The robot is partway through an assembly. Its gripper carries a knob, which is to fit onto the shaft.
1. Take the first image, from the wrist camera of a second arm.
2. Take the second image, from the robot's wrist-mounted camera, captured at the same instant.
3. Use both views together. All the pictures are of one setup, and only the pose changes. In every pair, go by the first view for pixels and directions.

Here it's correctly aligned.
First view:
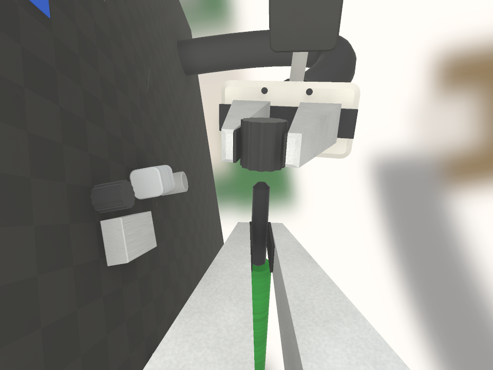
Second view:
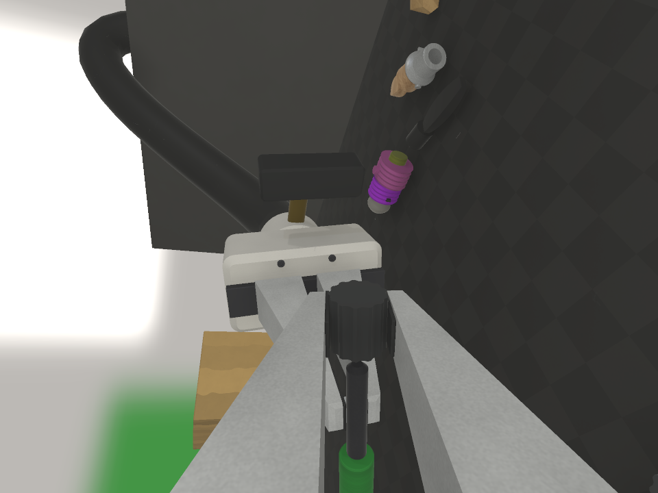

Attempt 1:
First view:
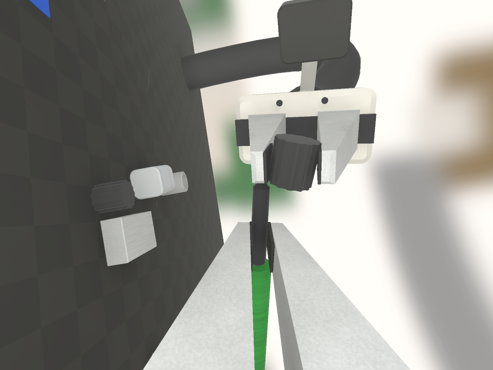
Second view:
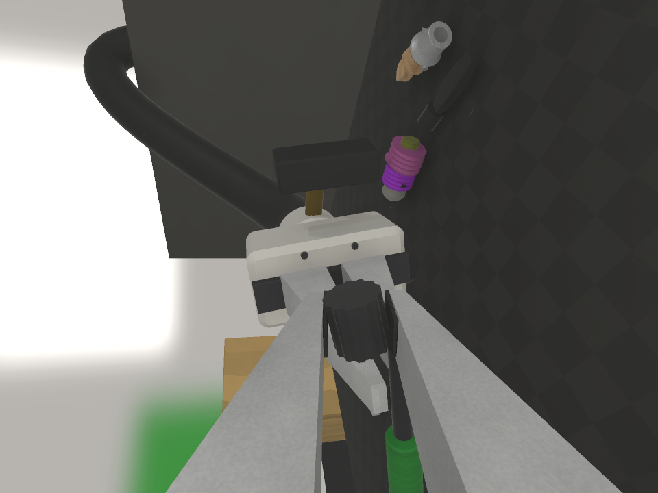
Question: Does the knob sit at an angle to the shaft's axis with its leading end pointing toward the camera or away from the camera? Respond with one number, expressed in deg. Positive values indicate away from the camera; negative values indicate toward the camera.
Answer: 1

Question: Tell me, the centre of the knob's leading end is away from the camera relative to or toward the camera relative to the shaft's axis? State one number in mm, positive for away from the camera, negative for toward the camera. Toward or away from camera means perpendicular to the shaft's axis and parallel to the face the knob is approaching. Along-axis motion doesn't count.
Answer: -0.6

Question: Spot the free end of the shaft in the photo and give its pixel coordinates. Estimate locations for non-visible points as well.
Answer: (261, 183)

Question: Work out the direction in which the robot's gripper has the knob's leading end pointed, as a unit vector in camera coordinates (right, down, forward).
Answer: [-0.13, 0.92, 0.36]
